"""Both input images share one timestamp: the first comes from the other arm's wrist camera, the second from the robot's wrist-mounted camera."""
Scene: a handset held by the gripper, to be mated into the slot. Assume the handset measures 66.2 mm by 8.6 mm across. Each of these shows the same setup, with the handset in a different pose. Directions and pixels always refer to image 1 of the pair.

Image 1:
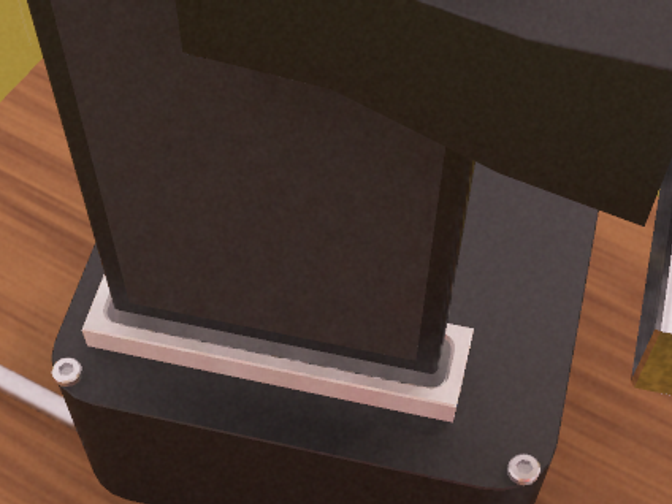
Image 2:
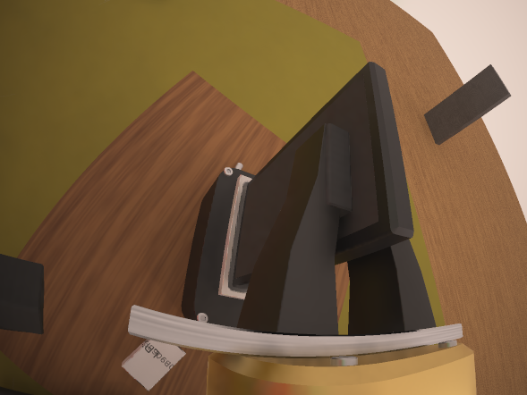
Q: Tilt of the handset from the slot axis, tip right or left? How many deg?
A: 0 degrees
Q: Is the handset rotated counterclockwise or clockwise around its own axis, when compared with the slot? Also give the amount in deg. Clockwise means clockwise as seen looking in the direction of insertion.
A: 0 degrees
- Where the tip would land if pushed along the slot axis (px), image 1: [276, 328]
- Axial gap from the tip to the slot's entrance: 0.1 mm

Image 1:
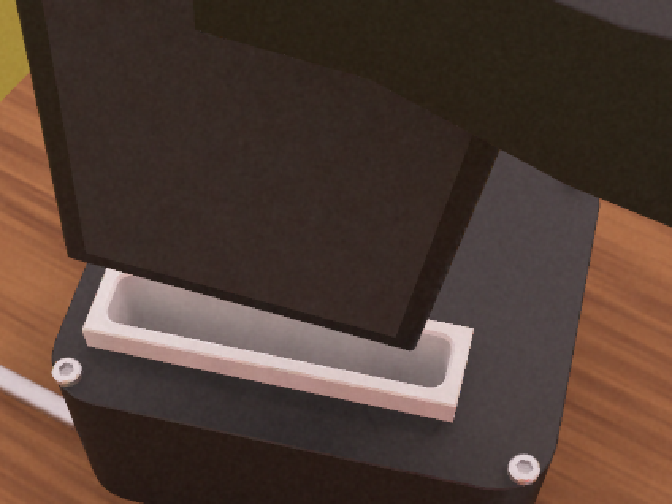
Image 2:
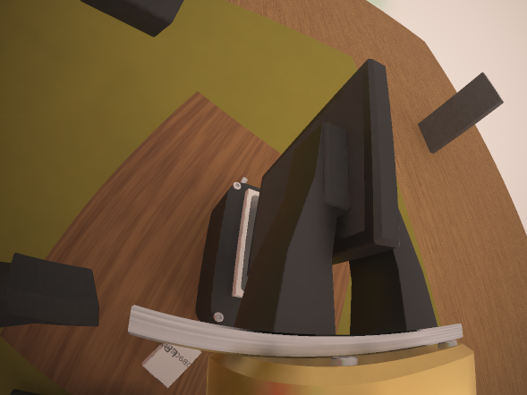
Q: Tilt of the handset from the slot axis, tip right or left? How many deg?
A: Left, 5 degrees
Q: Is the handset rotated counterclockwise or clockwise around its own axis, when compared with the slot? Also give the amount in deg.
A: 0 degrees
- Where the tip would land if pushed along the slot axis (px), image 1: [250, 341]
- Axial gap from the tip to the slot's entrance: 18.0 mm

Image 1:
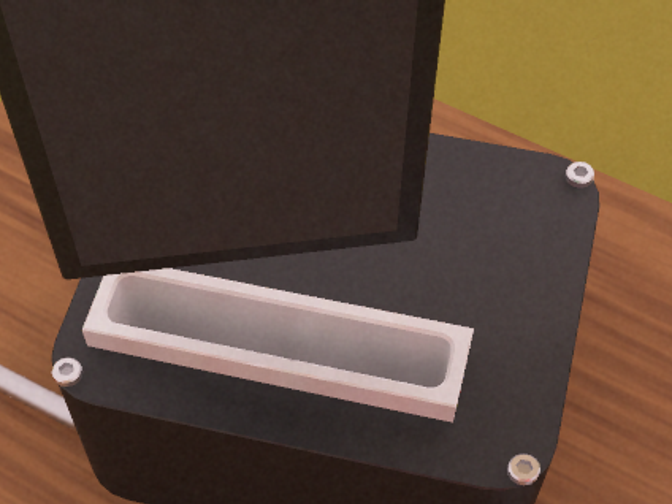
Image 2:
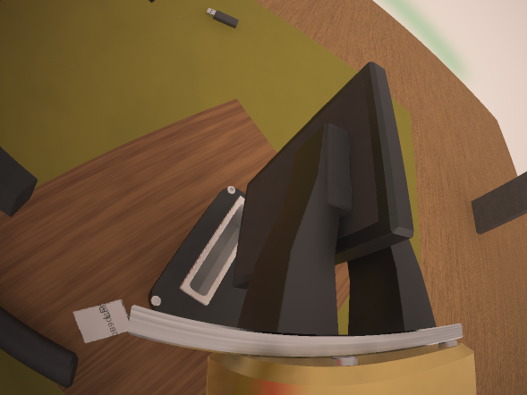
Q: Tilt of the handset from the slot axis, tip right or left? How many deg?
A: 0 degrees
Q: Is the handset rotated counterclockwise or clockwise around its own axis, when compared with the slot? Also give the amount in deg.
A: Counterclockwise, 21 degrees
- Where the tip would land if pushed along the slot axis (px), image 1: [245, 305]
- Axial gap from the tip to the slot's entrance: 19.0 mm

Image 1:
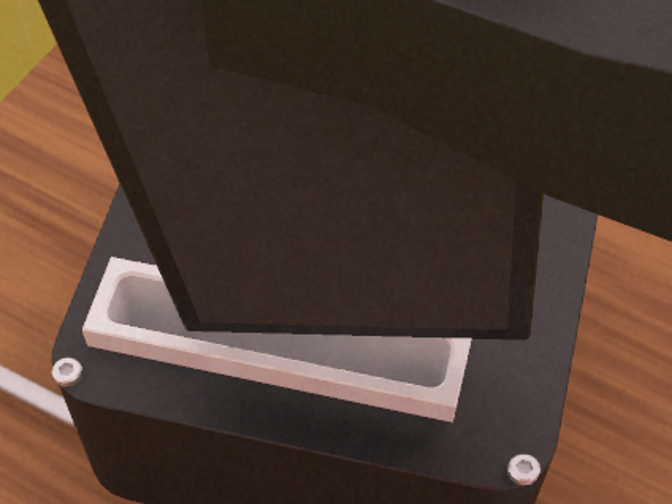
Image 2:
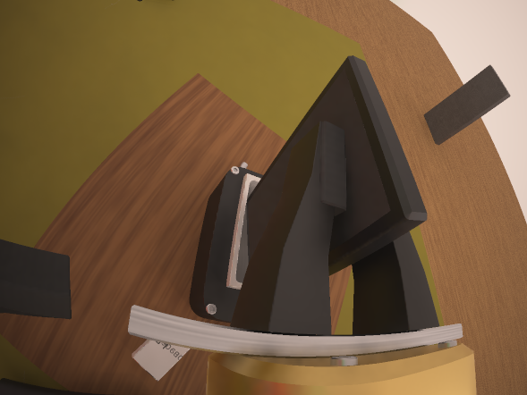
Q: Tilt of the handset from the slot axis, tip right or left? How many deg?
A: Right, 7 degrees
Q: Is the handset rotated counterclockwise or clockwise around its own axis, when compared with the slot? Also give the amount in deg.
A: Counterclockwise, 8 degrees
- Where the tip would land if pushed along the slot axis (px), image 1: [353, 342]
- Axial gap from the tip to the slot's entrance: 7.7 mm

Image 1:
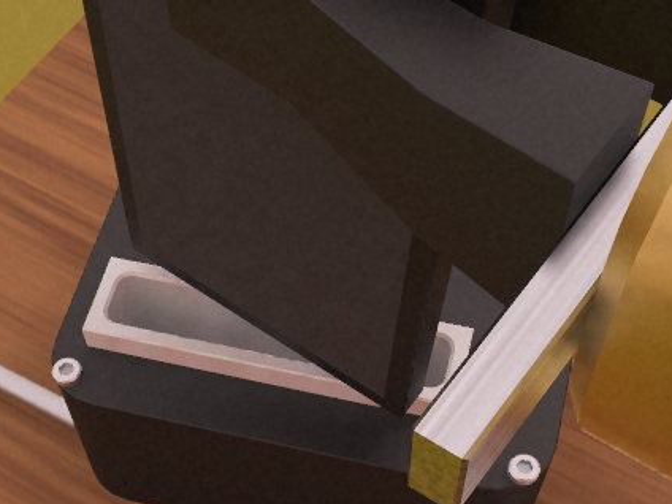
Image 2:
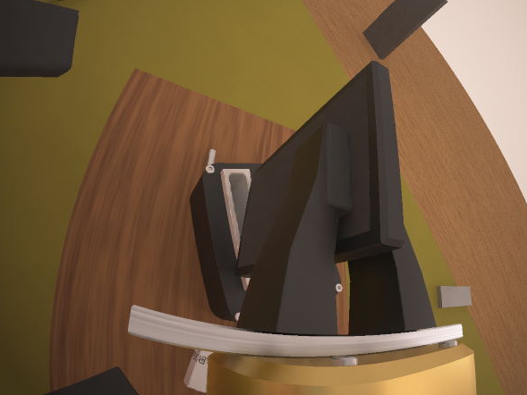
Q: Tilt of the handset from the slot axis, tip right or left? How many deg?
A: Left, 2 degrees
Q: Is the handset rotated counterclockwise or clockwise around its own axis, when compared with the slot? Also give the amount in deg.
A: Clockwise, 22 degrees
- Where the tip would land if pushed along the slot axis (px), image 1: [273, 326]
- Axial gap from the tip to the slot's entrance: 2.8 mm

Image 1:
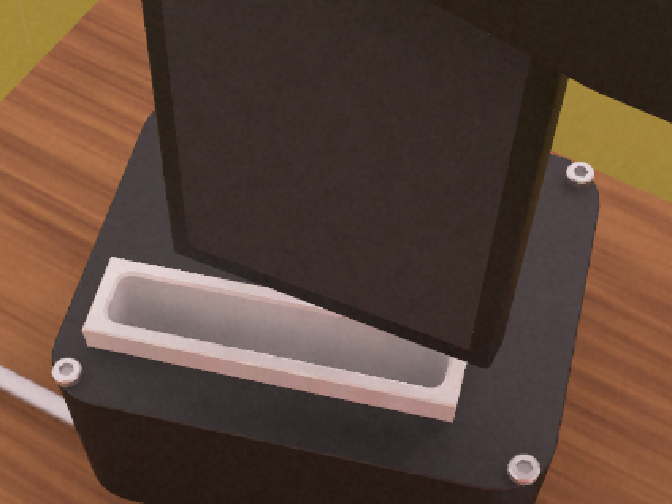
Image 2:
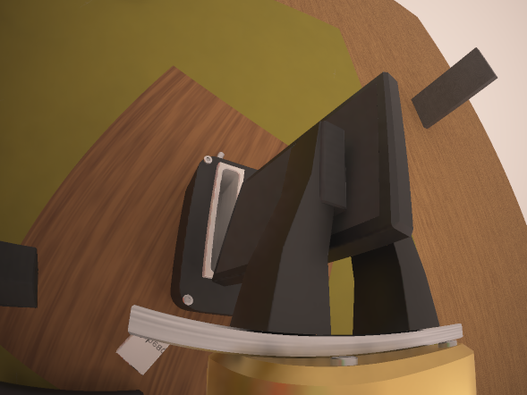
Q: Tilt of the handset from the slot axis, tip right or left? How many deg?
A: Left, 1 degree
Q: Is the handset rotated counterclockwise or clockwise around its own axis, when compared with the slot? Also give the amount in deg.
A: Clockwise, 12 degrees
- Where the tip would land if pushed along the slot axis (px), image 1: [332, 328]
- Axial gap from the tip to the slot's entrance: 10.4 mm
